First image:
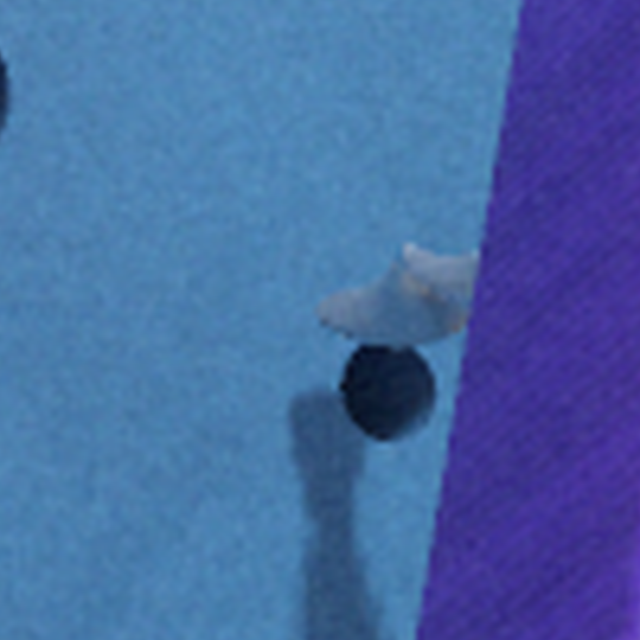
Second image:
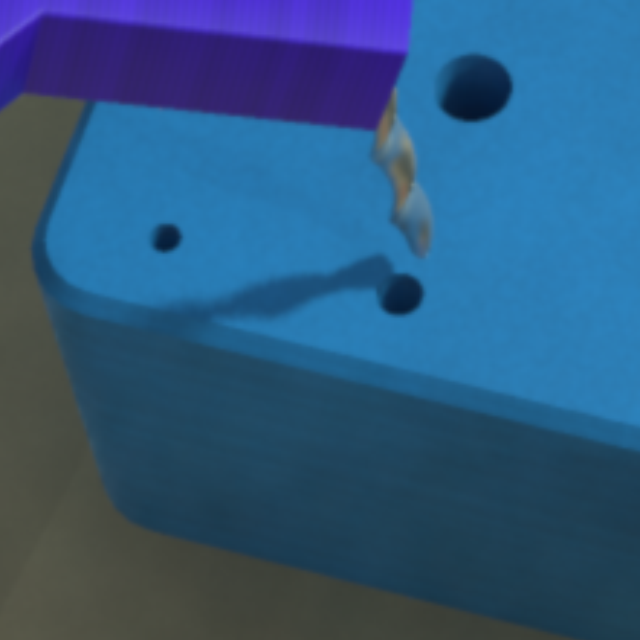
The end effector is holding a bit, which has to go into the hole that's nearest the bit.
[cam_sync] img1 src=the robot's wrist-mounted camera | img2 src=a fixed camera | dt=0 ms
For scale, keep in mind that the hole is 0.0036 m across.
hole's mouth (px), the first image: [389, 390]
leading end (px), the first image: [361, 310]
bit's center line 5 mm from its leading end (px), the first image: [424, 291]
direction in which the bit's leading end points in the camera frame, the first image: [-0.52, 0.17, 0.84]
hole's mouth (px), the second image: [399, 294]
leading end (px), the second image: [417, 241]
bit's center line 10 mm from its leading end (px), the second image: [396, 170]
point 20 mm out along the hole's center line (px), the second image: [378, 157]
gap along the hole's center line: 2.9 mm
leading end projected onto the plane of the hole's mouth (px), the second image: [420, 261]
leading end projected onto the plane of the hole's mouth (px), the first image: [322, 326]

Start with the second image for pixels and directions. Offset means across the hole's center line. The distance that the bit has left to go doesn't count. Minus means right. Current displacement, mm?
-1.9 mm

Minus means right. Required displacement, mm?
1.9 mm

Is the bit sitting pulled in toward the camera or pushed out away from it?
Pushed out away from the camera, 2.6 mm.

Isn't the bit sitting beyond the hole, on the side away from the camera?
Yes

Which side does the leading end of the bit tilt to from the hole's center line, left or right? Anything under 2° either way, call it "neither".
right

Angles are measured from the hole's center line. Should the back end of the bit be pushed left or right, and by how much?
Right, 5°

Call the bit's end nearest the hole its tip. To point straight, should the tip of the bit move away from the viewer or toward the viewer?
away

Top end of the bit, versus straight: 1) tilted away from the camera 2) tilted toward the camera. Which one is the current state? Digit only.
1
